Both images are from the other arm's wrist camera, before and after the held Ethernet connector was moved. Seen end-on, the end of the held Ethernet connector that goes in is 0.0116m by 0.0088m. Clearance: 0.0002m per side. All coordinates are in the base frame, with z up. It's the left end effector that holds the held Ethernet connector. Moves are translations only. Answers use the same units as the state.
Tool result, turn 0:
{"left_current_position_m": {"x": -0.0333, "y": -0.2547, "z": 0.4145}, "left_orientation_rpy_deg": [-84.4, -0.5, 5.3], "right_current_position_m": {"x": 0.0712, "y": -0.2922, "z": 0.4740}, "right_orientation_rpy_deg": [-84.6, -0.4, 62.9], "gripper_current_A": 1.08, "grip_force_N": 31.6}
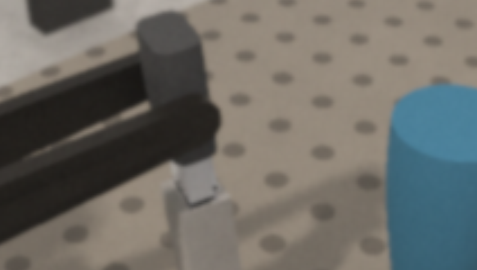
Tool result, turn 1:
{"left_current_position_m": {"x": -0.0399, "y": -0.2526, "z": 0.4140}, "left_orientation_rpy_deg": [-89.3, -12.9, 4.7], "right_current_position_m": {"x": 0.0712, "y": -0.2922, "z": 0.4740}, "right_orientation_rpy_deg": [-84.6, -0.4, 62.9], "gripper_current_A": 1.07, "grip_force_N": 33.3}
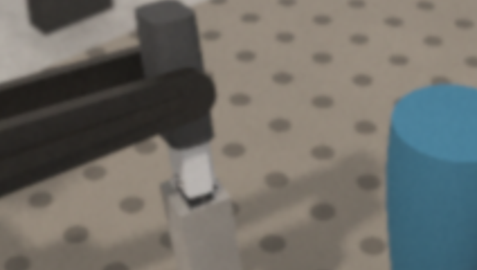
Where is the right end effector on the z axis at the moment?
0.4740
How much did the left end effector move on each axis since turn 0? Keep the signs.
{"x": -0.0066, "y": 0.0021, "z": -0.0005}
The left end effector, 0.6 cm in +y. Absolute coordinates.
{"x": -0.0399, "y": -0.2466, "z": 0.4140}
